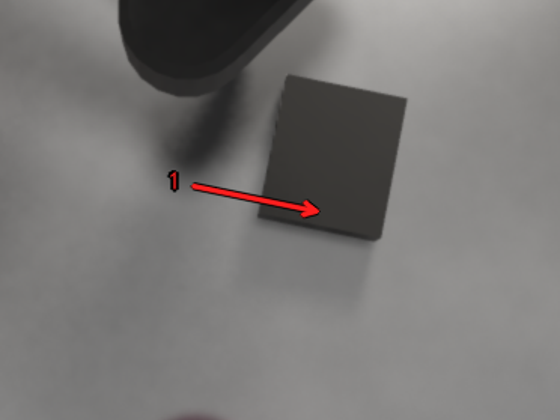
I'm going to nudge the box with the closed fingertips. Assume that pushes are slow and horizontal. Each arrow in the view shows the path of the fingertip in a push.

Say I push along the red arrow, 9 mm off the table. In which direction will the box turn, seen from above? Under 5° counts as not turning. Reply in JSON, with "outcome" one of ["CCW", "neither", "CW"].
{"outcome": "CCW"}
